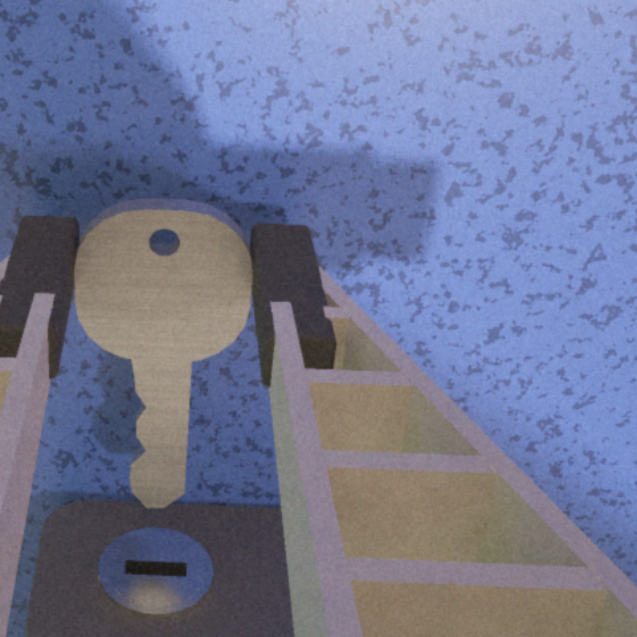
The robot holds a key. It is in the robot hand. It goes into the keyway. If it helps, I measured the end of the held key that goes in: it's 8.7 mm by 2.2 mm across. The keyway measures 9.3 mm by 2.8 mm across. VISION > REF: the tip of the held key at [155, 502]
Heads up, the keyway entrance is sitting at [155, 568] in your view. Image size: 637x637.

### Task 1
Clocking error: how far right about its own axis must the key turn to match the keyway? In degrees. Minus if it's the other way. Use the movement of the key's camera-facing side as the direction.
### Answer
0

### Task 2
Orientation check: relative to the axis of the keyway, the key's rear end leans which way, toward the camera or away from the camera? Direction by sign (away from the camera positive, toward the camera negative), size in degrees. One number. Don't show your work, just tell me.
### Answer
0

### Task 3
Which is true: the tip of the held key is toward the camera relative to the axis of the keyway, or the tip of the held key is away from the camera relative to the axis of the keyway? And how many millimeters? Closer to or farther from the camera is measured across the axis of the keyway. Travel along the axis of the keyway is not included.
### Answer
away, 5 mm

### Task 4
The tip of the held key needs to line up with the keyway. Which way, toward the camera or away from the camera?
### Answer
toward
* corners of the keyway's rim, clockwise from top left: [125, 560], [186, 562], [186, 577], [124, 574]
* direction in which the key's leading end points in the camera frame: [-0.02, 0.87, 0.50]
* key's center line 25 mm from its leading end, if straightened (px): [159, 367]
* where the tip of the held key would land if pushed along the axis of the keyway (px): [153, 544]
